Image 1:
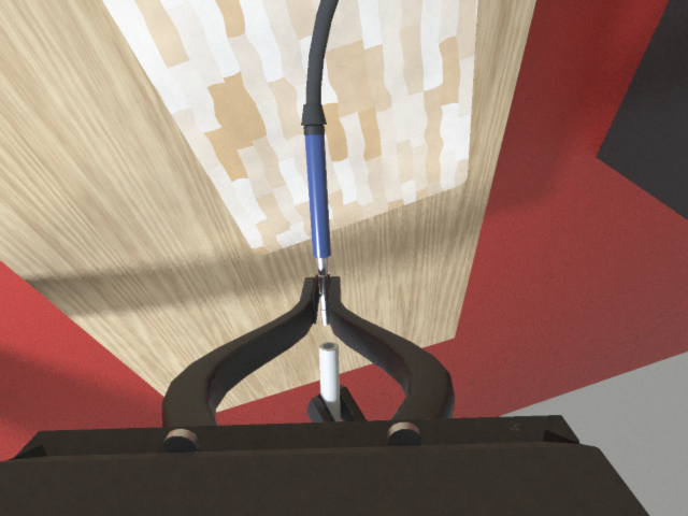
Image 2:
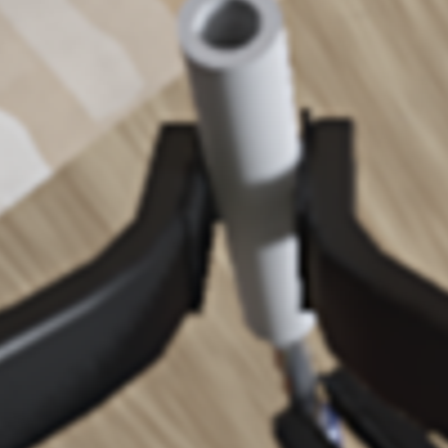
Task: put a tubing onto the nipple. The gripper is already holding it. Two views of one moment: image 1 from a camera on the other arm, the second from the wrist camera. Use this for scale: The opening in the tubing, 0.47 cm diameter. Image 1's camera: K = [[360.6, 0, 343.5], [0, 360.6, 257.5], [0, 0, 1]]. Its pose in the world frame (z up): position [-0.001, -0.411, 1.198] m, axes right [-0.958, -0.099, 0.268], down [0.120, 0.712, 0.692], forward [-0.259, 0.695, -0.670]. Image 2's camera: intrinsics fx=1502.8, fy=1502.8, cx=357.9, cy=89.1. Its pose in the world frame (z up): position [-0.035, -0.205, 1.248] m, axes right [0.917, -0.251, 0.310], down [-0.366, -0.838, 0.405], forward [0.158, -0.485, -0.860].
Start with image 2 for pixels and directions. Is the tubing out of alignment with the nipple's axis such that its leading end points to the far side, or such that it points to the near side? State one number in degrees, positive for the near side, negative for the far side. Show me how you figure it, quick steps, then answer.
Leading end at (279, 310)
50 mm back along its center line: (229, 24)
If it were straight, that would be at (196, 11)
The difference has a component of 20.4 px to the near side
At about 11.57 px/mm, that's 20.4 / 11.57 = 1.8 mm
Its rear end leans asin(1.8 / 50) = 2° that way, so its leading end points to the far side
Answer: -2
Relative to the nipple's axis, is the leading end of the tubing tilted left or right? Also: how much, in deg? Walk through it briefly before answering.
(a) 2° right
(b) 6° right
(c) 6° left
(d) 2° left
Leading end at (279, 310)
50 mm back along its center line: (229, 24)
If it were straight, that would be at (196, 11)
The difference has a component of 28.4 px right
At about 14.44 px/mm, that's 28.4 / 14.44 = 2.0 mm
Its rear end leans asin(2.0 / 50) = 2° that way, so its leading end points left
Answer: d
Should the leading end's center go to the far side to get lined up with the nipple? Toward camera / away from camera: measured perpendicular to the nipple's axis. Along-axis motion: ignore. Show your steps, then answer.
Image 2: leading end at (279, 310), nipple at (285, 334)
Image 1: leading end at (328, 345), nipple at (326, 323)
Let g be the gap along the axis, d the offset away from image 2's camera, and s the offset to the right in image 2
s ≈ 0.0 mm
In image 2 it looks 2.4 mm out along the axis: 0.41 g + 0.91 d = 2.4
In image 1 it looks 8.4 mm out along the axis: 0.89 g - 0.43 d + 0.15 s = 8.4
Solving: g = 8.8 mm, d = -1.3 mm
Answer: yes
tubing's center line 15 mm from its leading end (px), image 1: (329, 381)
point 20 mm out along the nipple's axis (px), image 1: (329, 369)
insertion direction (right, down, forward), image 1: [-0.04, -0.96, -0.29]
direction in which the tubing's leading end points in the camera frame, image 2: [0.02, 0.52, 0.85]
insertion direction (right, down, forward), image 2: [0.07, 0.54, 0.84]
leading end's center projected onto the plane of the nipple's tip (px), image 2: (289, 345)
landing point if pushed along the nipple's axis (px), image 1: (327, 324)
